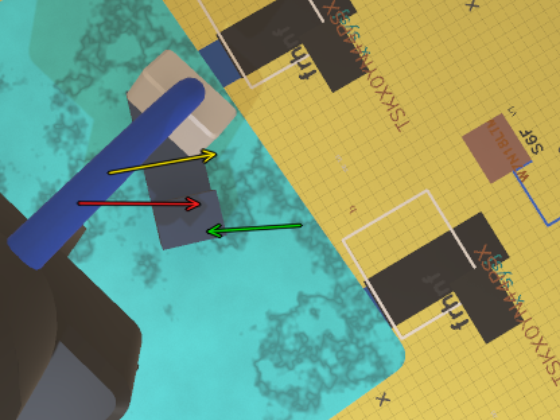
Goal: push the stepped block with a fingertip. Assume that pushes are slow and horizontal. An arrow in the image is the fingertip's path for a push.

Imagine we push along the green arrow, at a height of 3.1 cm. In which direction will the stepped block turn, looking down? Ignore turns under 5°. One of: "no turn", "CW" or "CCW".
CW
